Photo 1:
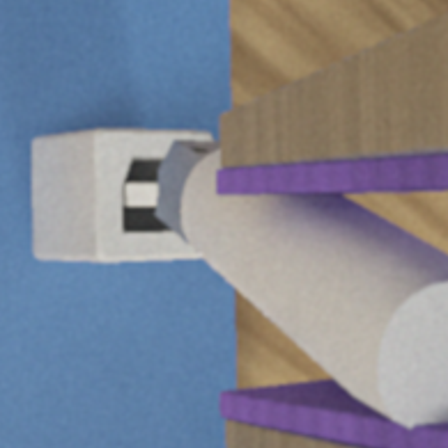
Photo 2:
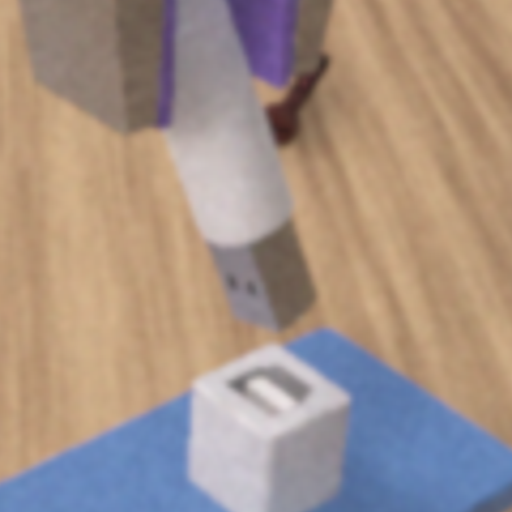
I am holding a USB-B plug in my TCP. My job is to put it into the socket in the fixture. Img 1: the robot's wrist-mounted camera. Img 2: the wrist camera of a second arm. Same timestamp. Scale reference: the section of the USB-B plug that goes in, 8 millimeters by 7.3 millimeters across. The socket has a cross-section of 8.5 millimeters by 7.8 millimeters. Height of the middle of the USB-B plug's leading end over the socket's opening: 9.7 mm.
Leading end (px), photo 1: [198, 177]
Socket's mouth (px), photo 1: [158, 194]
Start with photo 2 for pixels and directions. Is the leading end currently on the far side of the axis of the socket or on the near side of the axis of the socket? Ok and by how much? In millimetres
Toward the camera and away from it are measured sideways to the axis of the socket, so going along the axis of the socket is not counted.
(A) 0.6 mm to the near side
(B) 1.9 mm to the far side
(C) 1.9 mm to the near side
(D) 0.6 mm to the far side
B
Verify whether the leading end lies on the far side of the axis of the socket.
Yes
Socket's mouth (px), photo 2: [272, 388]
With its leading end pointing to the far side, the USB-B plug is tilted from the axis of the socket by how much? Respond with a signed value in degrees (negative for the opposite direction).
-2
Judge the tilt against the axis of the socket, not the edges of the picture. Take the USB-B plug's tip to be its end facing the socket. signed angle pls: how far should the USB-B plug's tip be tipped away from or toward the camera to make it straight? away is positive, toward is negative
+2°
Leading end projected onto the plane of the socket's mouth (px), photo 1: [147, 180]
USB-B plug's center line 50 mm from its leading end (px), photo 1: [419, 337]
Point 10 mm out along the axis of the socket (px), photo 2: [278, 317]
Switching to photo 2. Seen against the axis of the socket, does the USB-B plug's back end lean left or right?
Left
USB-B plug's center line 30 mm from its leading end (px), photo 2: [196, 76]
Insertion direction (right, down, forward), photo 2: [-0.01, 0.76, 0.65]
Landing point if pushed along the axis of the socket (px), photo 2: [274, 378]
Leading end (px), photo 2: [280, 310]
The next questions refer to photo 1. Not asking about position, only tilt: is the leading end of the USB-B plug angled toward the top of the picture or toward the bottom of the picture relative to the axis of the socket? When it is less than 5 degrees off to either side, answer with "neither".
Up
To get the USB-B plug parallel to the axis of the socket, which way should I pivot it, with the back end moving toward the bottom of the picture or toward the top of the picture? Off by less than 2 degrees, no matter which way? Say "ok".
Up
